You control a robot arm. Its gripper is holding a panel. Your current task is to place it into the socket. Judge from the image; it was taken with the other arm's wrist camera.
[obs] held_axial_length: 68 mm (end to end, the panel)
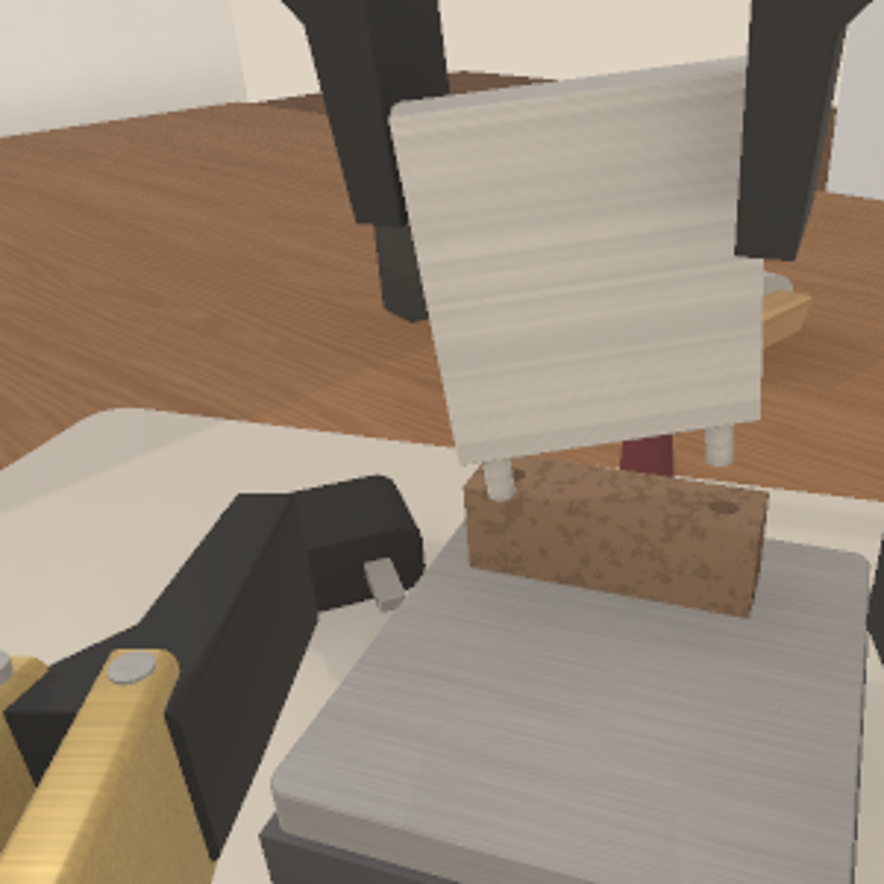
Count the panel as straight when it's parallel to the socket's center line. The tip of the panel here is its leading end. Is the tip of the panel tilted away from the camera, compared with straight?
Yes
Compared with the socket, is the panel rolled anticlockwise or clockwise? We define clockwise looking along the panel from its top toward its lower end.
anticlockwise
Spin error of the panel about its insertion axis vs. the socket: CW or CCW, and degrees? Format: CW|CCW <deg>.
CCW 24
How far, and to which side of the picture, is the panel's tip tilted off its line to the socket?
5° to the right
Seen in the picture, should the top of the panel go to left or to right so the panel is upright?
right
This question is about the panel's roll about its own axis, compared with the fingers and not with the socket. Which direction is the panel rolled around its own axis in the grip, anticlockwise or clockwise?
anticlockwise
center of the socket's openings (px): [615, 489]
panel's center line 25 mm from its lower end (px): [600, 357]
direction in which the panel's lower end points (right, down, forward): [0.10, 0.82, 0.56]
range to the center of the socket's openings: 17.1 cm
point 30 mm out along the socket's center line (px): [617, 337]
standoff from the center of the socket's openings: 2.4 mm
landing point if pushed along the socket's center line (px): [611, 489]
